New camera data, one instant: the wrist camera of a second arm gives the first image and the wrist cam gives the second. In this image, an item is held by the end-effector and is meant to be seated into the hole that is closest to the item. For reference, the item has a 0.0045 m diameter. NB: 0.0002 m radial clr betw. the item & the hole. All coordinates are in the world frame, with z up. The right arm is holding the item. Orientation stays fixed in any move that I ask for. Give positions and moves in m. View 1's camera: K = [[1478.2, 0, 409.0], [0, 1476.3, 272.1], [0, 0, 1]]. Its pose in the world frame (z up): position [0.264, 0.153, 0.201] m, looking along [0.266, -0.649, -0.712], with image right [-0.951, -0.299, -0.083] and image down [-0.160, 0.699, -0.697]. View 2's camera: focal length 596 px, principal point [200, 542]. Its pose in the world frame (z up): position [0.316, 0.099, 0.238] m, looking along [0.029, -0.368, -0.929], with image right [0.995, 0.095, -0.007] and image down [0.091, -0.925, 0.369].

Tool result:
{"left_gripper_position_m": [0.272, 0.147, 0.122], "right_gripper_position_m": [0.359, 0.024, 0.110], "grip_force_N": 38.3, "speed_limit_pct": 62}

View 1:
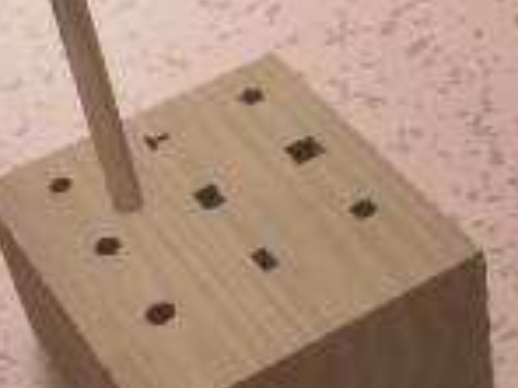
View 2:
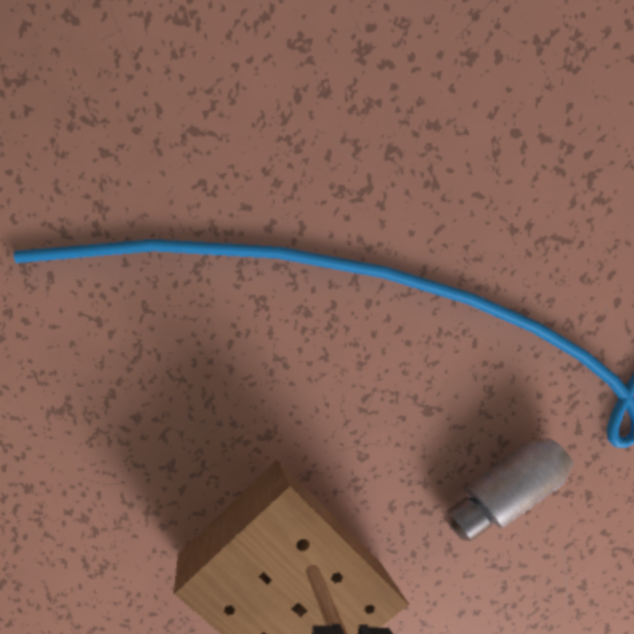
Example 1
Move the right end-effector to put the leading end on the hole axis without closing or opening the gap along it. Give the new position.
[0.359, 0.024, 0.110]
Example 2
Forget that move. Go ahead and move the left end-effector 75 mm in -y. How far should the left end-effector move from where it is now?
[0.000, -0.075, 0.000]
